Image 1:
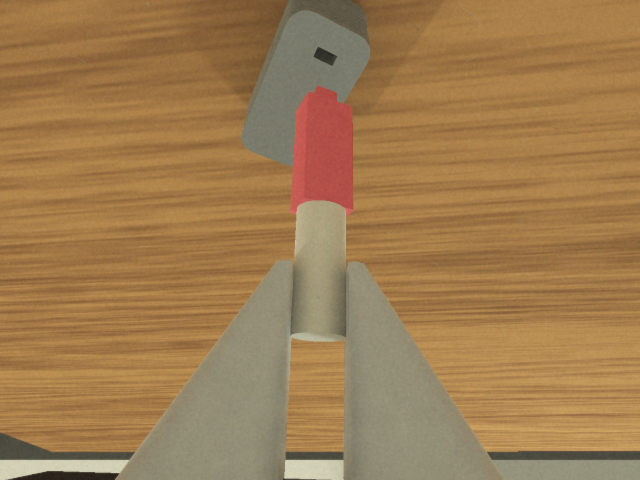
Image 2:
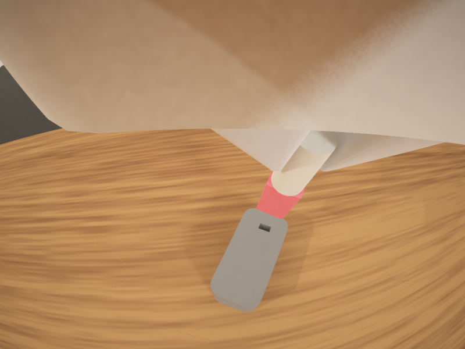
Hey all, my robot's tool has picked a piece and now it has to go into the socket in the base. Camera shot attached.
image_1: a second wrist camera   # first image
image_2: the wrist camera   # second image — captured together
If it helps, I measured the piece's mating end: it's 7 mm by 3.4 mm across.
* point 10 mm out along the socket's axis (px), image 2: (266, 220)
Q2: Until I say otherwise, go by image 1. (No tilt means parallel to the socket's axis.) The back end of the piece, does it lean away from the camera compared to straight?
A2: Yes
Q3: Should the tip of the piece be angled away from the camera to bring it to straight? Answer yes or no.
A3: yes
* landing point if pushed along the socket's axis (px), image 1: (325, 56)
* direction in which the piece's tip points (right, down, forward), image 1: [0.03, -0.92, 0.39]
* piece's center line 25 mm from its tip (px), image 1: (323, 157)
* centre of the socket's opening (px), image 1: (325, 56)
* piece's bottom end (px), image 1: (324, 92)
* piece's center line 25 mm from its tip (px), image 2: (278, 195)
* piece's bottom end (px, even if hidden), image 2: (270, 209)
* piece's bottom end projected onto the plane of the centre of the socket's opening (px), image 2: (264, 227)
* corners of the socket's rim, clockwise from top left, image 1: (318, 46), (337, 56), (332, 66), (313, 56)
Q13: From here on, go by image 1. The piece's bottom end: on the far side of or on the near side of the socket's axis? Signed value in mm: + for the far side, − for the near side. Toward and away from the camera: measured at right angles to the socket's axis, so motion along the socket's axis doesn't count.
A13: 0.0
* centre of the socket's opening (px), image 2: (264, 227)
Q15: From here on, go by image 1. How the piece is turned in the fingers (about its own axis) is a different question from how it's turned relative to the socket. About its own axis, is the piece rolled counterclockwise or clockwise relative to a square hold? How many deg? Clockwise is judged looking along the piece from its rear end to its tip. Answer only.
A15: 24.8° clockwise
